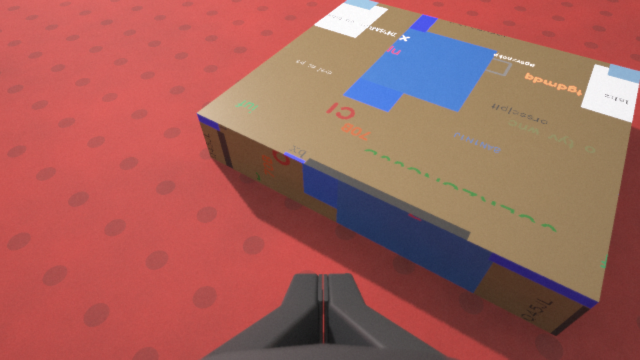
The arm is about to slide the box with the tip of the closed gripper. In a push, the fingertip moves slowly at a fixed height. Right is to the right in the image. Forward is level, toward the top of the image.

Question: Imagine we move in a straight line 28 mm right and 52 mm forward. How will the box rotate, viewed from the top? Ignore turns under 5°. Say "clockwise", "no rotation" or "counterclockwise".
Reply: no rotation

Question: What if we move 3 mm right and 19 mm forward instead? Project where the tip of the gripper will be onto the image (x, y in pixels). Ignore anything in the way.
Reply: (331, 254)

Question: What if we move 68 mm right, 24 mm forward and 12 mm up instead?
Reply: (548, 216)

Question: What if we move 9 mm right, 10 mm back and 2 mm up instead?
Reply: (358, 344)

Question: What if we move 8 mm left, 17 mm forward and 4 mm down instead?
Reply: (297, 265)

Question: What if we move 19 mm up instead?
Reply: (323, 281)

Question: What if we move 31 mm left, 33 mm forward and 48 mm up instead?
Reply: (197, 104)
